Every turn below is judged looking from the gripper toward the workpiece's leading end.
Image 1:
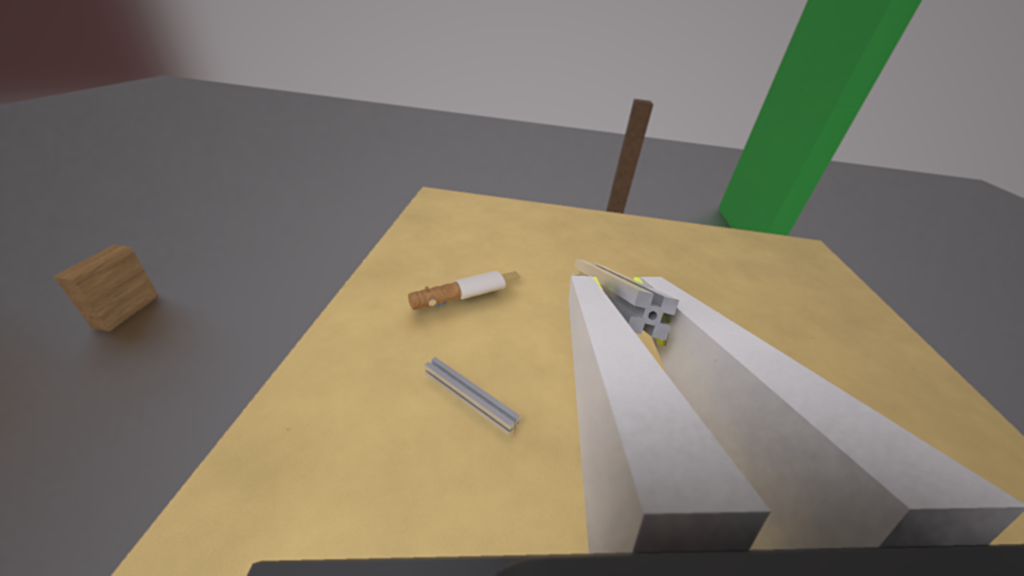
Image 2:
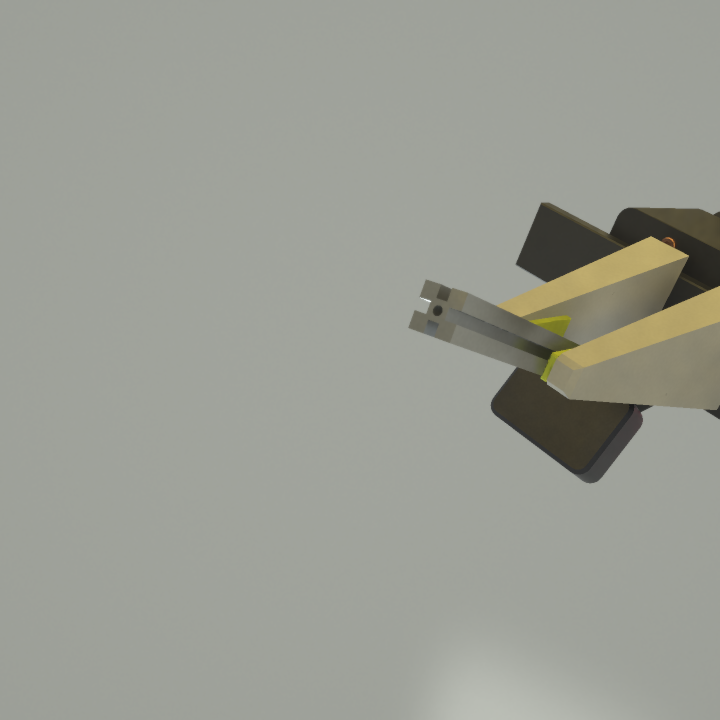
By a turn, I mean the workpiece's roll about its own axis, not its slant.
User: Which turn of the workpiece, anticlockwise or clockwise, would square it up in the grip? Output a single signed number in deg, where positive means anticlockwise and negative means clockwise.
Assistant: 13
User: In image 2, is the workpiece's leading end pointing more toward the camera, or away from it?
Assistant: Toward
